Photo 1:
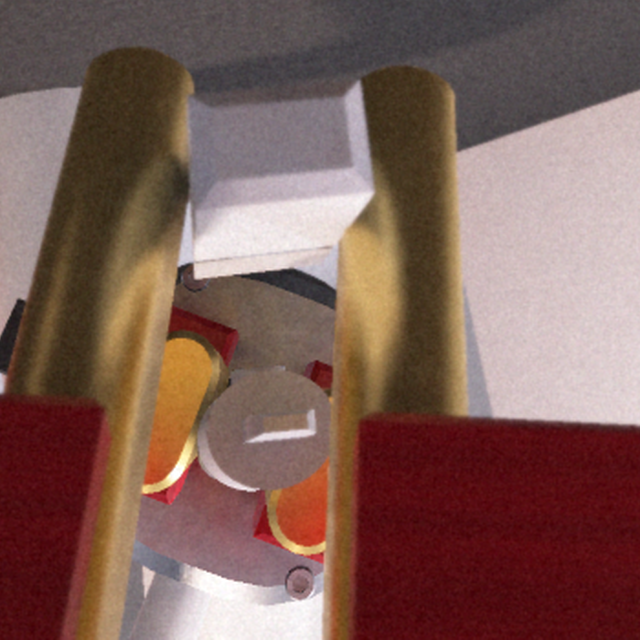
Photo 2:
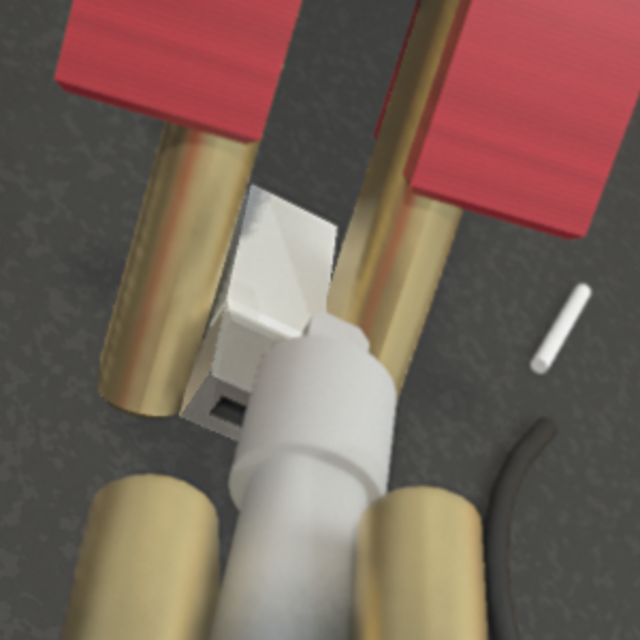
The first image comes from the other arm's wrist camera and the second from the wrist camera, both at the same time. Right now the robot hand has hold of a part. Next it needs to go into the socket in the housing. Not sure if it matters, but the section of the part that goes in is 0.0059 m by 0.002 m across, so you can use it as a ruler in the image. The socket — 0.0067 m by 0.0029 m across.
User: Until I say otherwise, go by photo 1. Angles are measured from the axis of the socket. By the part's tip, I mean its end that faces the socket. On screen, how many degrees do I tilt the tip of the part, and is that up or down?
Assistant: 2.5°, down
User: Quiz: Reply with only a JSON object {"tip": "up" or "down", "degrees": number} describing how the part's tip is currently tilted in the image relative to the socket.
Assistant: {"tip": "up", "degrees": 2.5}
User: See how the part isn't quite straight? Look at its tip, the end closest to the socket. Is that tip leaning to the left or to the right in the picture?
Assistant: Right
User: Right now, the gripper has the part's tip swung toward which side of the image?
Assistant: Right
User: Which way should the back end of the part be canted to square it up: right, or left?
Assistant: It should be canted right.
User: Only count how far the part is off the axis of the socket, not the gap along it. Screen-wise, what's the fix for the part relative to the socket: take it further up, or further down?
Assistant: Take it further up on the screen.
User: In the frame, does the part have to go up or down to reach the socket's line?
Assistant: It has to go up in the frame.
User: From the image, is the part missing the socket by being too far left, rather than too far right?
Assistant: No
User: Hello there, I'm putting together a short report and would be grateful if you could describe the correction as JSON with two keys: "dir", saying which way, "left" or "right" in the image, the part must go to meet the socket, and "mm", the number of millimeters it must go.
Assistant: {"dir": "left", "mm": 4}
